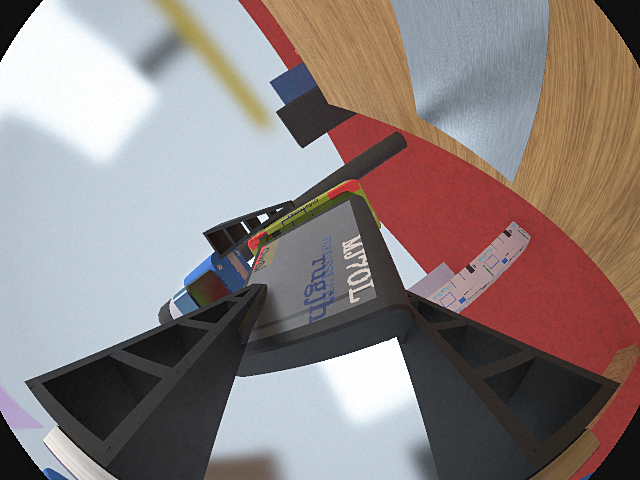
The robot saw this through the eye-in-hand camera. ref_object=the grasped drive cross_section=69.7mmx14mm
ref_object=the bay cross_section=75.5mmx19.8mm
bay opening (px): (308, 229)
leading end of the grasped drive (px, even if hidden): (310, 230)
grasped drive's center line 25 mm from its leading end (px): (307, 256)
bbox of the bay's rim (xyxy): [258, 191, 361, 264]
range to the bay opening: 14.4 cm
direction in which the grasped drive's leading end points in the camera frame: [0.01, -0.50, 0.86]

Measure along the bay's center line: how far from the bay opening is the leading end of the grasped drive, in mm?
Unclear from nearly end-on: about 15 to 30 mm. A side view would help.
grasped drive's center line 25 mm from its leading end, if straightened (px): (306, 241)
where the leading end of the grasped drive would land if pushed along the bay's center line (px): (311, 225)

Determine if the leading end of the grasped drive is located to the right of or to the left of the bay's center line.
right

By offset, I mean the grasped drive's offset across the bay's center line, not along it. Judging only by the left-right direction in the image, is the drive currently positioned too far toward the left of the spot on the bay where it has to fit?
No

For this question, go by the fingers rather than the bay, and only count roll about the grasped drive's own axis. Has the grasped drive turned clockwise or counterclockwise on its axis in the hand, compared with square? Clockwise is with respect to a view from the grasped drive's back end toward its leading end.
counterclockwise

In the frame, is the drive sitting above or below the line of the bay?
Above

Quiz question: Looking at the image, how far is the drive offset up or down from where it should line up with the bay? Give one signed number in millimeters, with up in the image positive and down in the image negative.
+2.6 mm

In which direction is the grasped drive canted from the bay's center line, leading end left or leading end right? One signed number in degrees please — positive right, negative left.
0

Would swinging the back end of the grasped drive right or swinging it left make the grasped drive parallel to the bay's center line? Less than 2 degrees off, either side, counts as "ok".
ok

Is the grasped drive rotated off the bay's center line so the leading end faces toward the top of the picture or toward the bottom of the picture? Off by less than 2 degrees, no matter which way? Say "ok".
up

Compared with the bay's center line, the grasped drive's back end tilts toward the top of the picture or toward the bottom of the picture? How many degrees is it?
17 degrees down
